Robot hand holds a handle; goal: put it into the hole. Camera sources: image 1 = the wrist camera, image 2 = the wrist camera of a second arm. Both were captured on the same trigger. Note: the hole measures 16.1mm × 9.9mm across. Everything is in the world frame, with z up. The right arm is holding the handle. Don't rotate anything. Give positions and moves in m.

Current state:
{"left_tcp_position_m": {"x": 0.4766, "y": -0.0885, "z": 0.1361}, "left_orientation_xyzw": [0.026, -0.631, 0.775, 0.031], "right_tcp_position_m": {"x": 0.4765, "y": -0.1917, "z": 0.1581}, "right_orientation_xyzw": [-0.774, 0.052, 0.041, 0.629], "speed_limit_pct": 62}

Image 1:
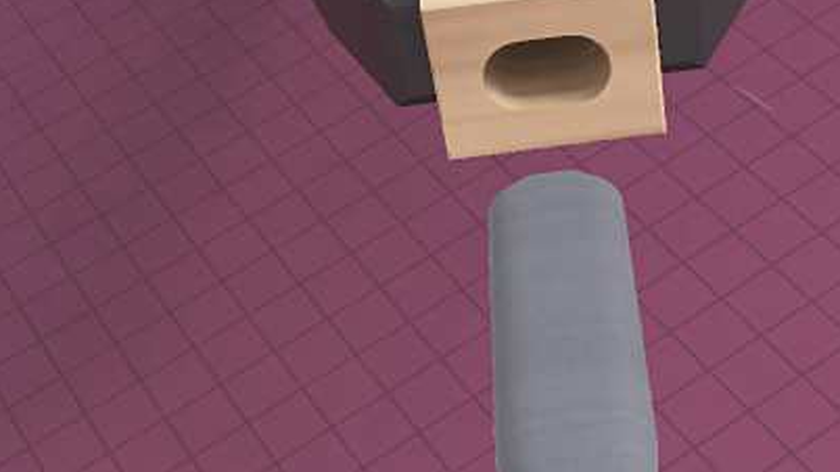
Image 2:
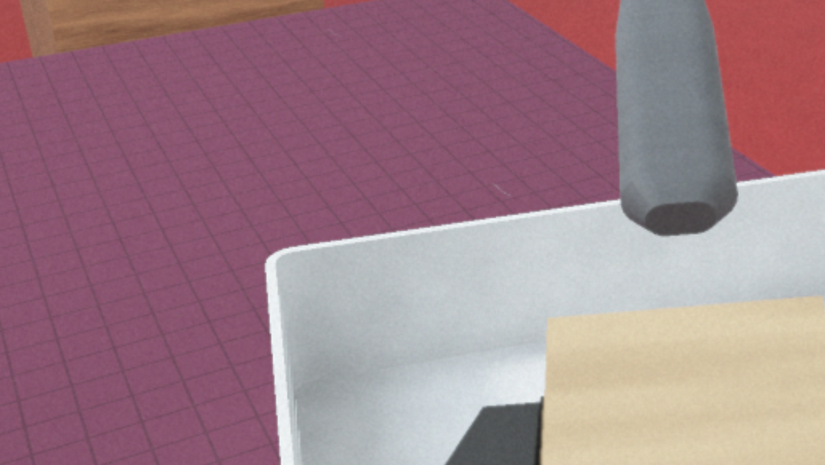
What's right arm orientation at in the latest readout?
[-0.774, 0.052, 0.041, 0.629]
